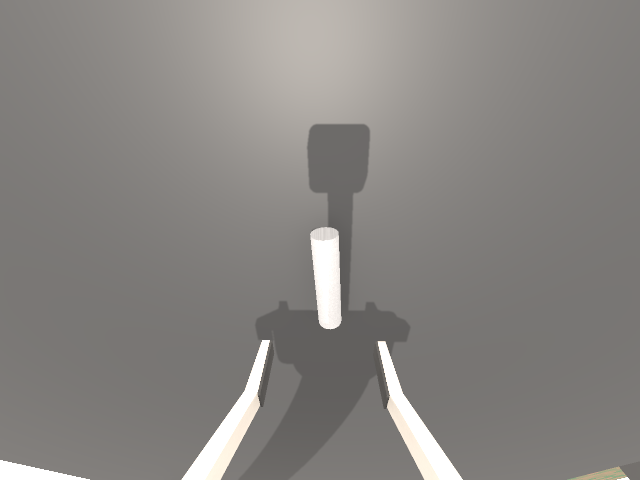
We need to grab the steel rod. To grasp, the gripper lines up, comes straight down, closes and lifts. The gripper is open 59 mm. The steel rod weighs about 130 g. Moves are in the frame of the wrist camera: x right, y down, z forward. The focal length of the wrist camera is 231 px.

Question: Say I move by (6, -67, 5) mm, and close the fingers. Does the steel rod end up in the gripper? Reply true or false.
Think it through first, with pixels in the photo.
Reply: Open fingertips: (284, 233) and (381, 233)
Their height above the table: 6 mm
Way in: clear.
The fingers overlap it by 11 mm from their tips.
Width at the pads: 16 mm
Once gripped, the pads press on it head-on.
Weight: about 130 g
Center of mass: (327, 281), 35 mm horizontally from the middle of where it's gripped
The pads can hold that.
Answer: true
